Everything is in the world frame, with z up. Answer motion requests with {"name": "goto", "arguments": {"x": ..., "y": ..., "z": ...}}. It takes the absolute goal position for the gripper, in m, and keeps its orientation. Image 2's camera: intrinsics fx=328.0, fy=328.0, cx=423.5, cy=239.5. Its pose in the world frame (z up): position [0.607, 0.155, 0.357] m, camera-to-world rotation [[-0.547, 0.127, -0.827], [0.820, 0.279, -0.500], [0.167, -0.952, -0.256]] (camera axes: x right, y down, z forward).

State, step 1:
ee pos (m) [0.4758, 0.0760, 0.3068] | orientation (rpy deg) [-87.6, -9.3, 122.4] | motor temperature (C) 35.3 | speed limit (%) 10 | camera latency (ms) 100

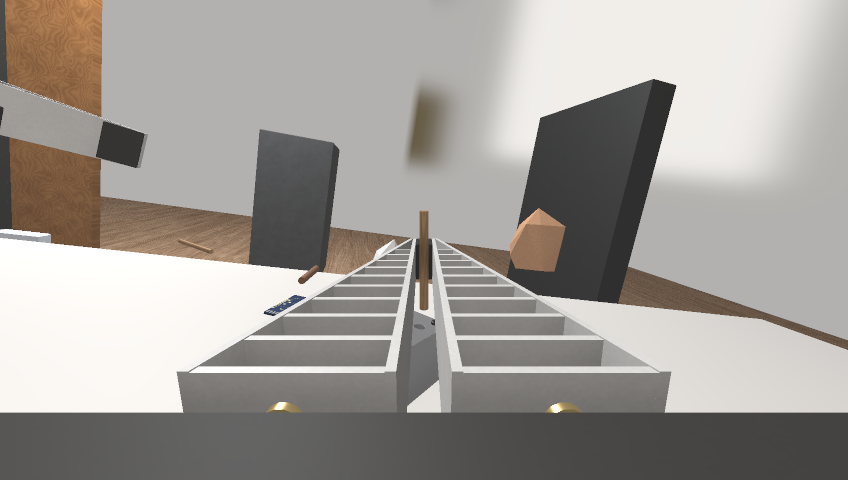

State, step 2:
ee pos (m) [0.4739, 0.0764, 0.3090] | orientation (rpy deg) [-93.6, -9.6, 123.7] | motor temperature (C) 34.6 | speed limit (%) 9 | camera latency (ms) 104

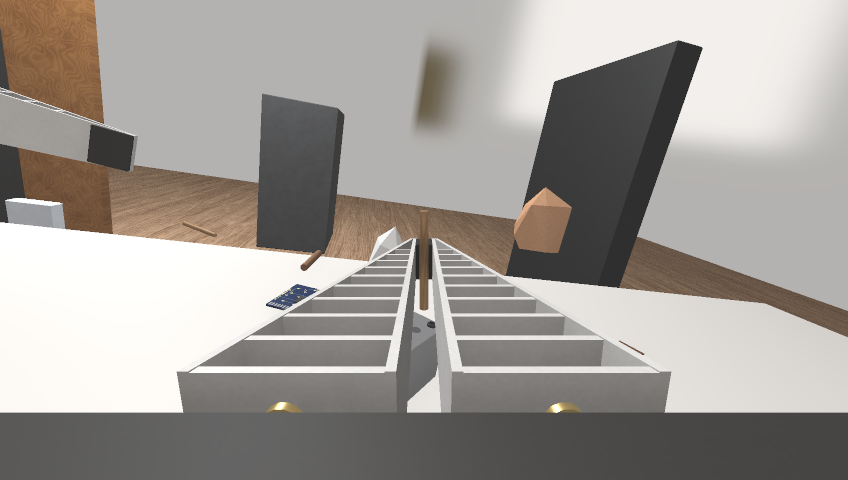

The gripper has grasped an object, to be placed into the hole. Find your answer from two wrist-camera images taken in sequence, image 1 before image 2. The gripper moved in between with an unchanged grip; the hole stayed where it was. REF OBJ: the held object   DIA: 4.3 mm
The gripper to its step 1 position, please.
{"name": "goto", "arguments": {"x": 0.4758, "y": 0.0760, "z": 0.3068}}
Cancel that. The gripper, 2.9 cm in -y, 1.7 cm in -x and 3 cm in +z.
{"name": "goto", "arguments": {"x": 0.4569, "y": 0.0474, "z": 0.3390}}
